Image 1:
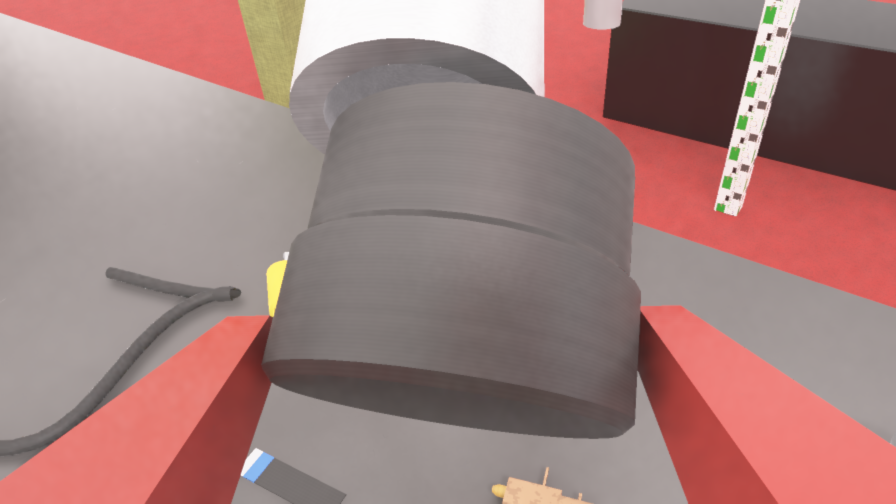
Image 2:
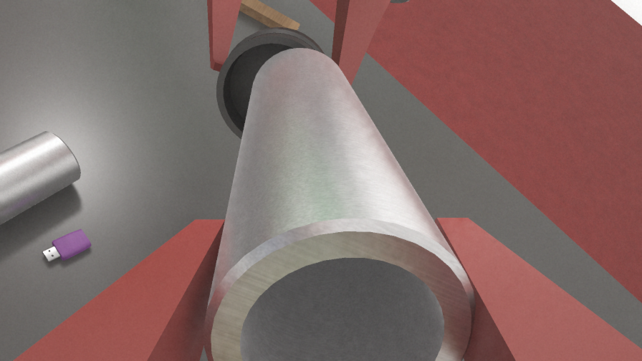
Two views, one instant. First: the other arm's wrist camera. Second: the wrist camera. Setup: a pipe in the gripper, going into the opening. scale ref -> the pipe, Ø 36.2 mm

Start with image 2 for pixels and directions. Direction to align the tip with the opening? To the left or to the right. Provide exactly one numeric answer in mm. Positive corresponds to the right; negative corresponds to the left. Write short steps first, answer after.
Tip at (300, 97), opening at (273, 95)
Gap along the axis ≈ 4.6 mm
Pushed straight in, it lands at (300, 95)
Its miss has a component of 27.0 px to the right
Scale that way ≈ 2.62 px/mm
Offset = 27.0 / 2.62 = 10.3 mm
=> -10.3
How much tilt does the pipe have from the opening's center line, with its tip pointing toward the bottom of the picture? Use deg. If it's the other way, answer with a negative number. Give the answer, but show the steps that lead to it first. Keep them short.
Tip at (300, 97)
50 mm back along its center line: (308, 145)
If it were straight, that would be at (294, 133)
The difference has a component of 12.3 px toward the bottom of the picture
At about 3.55 px/mm, that's 12.3 / 3.55 = 3.5 mm
Its rear end leans asin(3.5 / 50) = 4° that way, so its tip points toward the top of the picture
=> -4
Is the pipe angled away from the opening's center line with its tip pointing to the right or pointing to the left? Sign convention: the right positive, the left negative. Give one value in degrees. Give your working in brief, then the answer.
Tip at (300, 97)
50 mm back along its center line: (308, 145)
If it were straight, that would be at (294, 133)
The difference has a component of 14.1 px to the right
At about 3.68 px/mm, that's 14.1 / 3.68 = 3.8 mm
Its rear end leans asin(3.8 / 50) = 4° that way, so its tip points to the left
=> -4
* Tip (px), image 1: (417, 124)
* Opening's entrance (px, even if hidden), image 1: (479, 172)
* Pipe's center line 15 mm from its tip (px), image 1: (424, 40)
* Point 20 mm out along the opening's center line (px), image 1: (495, 58)
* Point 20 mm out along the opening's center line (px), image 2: (268, 107)
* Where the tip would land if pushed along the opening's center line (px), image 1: (411, 152)
